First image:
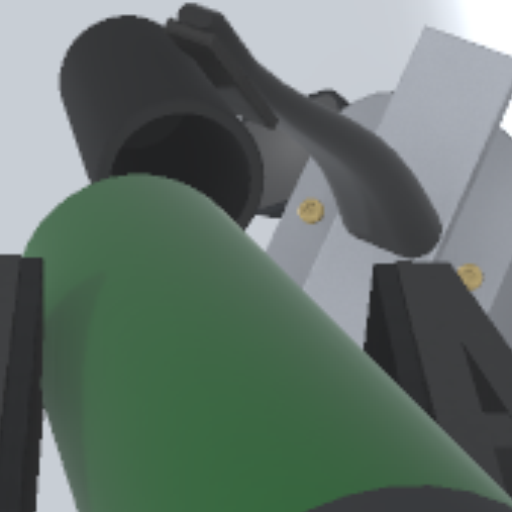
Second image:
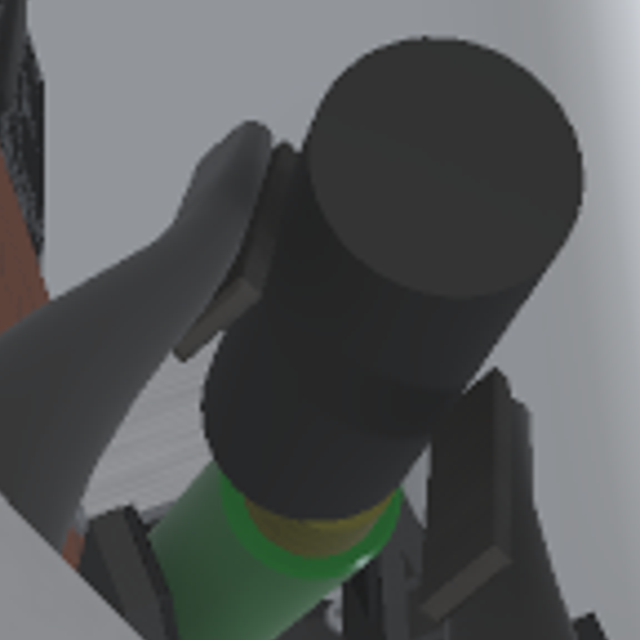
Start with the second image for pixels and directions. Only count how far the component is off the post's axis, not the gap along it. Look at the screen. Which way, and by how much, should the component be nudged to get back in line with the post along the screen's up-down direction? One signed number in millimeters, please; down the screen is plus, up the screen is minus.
-6 mm
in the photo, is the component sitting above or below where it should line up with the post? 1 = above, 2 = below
2
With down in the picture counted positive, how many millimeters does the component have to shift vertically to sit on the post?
-6 mm
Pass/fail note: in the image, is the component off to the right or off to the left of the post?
Off to the left
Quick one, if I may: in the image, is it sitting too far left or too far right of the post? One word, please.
left
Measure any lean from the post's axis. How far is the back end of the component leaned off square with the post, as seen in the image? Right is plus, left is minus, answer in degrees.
-4°
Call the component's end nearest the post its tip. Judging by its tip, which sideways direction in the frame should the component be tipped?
Left
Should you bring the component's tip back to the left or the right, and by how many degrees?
The left, 4°
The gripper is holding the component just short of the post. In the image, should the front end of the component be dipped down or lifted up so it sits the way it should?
up
